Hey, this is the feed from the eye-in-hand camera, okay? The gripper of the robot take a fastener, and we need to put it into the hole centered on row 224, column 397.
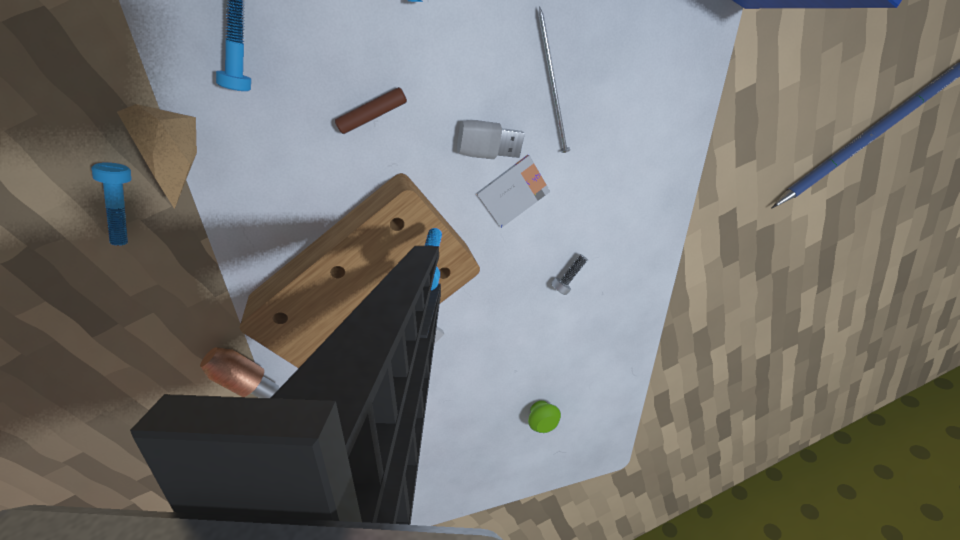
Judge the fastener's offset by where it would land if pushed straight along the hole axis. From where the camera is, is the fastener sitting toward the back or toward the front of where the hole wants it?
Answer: back
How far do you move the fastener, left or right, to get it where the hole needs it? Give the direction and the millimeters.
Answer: 14 mm left
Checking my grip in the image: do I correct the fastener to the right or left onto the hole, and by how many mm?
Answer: Left, 14 mm
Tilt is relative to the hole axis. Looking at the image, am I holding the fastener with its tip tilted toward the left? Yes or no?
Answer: No
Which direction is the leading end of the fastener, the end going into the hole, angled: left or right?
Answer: right
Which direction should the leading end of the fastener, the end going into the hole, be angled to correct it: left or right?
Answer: left
